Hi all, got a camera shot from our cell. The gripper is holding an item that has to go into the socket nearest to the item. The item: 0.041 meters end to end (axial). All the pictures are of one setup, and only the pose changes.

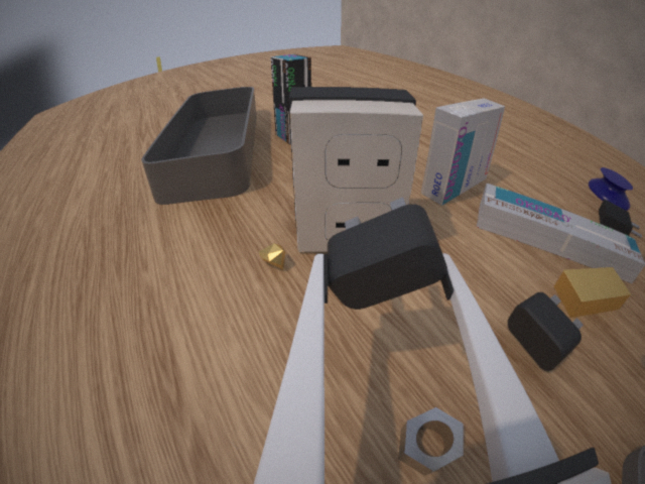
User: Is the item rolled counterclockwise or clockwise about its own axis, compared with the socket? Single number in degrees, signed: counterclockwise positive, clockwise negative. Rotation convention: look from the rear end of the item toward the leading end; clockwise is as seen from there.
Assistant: +29.1
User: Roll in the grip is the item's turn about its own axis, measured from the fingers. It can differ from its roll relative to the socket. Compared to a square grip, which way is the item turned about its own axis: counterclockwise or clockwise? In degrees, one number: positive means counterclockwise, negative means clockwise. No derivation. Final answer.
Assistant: +29.1
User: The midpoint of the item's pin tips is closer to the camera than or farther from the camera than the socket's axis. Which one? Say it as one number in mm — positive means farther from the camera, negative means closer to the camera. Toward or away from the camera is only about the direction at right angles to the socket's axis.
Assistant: +2
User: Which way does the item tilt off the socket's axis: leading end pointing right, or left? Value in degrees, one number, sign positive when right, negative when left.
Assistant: +1.4
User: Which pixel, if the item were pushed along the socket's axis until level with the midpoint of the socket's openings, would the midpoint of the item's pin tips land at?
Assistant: [363, 166]

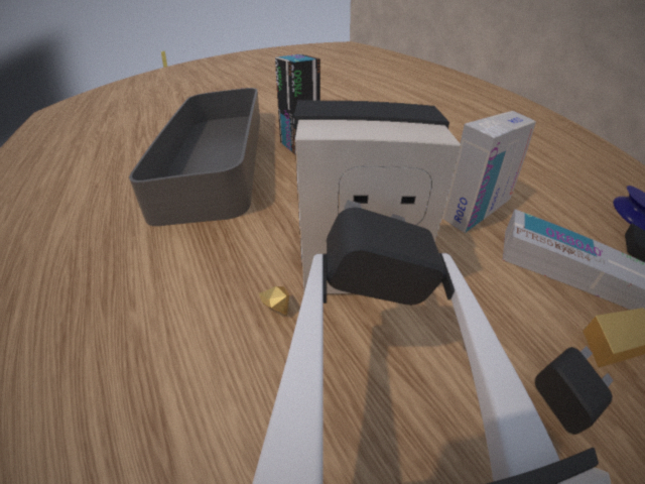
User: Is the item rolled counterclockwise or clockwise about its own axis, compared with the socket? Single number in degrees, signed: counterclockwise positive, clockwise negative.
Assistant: -19.4
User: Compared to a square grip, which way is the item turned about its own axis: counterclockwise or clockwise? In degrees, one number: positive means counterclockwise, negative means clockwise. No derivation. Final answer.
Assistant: -19.4
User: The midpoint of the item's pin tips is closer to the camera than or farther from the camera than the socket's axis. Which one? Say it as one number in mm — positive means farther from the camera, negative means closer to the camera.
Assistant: +2
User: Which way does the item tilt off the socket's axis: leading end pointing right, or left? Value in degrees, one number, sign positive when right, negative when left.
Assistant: 0.0
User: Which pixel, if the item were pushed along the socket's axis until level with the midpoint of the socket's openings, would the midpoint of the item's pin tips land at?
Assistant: [373, 205]

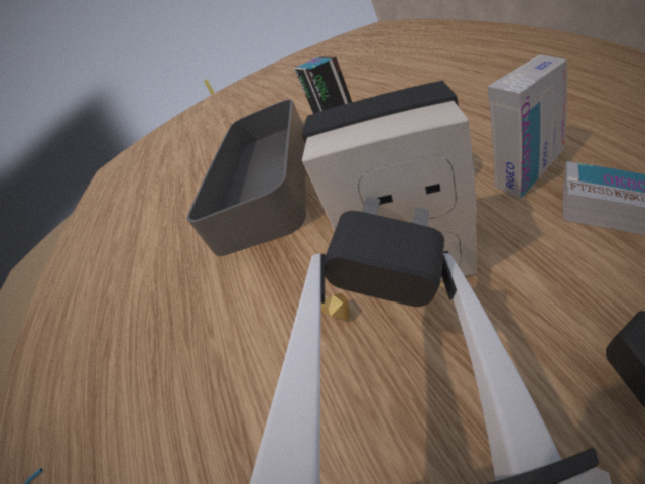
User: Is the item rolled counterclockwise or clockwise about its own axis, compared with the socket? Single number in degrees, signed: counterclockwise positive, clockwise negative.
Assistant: -19.9
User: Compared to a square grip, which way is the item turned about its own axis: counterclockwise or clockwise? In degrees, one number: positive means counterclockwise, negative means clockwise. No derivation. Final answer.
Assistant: +1.6
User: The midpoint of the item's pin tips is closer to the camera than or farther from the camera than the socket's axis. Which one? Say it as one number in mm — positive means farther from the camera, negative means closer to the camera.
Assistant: +2
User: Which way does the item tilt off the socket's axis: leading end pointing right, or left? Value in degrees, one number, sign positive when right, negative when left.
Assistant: +15.6
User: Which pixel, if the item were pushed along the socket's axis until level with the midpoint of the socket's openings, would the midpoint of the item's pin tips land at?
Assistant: [396, 199]

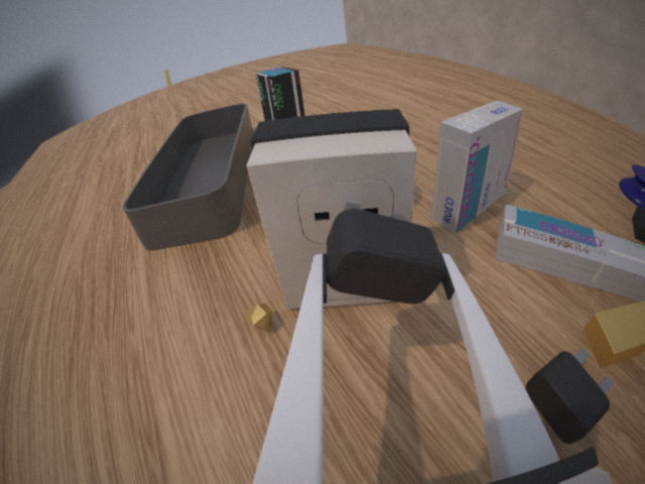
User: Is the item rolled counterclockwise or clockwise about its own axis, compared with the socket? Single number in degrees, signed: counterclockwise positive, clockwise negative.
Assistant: -22.1
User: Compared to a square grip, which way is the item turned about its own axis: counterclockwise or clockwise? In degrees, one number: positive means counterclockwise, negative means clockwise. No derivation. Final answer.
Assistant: -16.1
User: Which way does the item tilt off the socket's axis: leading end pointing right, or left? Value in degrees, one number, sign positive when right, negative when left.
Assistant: -0.1
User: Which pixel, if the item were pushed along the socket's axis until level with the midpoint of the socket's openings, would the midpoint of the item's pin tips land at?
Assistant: [374, 211]

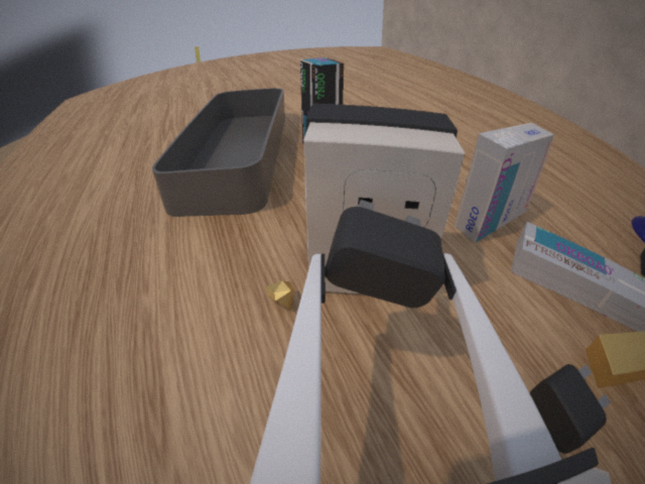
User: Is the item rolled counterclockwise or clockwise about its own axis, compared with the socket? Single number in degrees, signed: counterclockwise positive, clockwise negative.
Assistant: -12.7
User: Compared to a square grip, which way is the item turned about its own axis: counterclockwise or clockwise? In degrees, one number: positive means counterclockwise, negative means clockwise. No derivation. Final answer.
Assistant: -12.6
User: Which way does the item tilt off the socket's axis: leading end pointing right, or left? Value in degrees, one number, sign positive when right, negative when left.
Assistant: +6.0
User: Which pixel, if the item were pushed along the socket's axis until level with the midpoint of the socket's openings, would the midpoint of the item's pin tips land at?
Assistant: [388, 203]

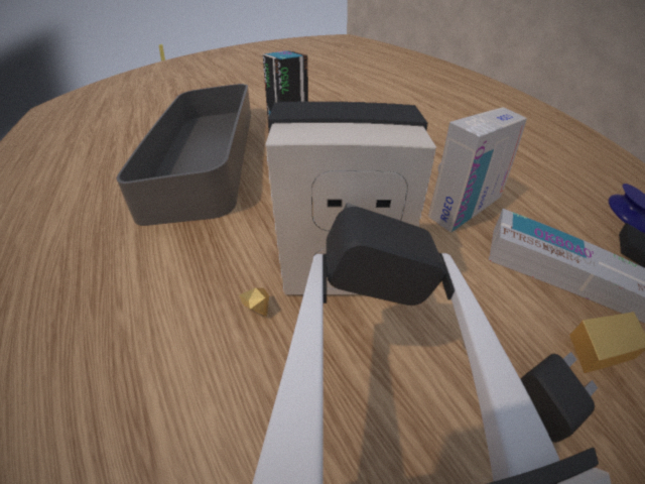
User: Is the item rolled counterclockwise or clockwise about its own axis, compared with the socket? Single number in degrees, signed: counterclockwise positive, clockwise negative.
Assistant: -20.3
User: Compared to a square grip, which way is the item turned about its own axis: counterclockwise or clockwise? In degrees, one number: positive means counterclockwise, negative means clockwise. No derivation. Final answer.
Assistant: -20.3
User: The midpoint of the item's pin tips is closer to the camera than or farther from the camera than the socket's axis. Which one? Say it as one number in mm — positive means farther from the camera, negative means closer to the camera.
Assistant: +6
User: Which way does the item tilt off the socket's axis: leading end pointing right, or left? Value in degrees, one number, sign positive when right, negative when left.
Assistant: -2.0
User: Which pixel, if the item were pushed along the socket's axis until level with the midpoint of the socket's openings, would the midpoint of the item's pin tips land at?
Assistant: [372, 211]

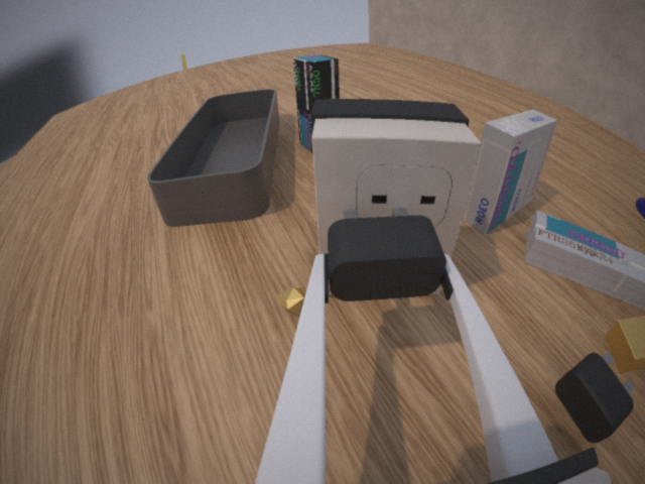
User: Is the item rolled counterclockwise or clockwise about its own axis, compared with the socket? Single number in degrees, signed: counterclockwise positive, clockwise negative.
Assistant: +1.8
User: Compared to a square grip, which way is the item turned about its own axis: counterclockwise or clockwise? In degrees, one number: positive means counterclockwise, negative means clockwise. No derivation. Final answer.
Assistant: +4.1
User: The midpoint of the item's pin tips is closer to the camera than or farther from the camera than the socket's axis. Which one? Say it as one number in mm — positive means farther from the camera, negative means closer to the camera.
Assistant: +3
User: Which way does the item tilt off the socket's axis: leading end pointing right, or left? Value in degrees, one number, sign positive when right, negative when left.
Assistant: -2.9
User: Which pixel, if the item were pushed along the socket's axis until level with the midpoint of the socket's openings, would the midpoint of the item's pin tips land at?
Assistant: [374, 210]
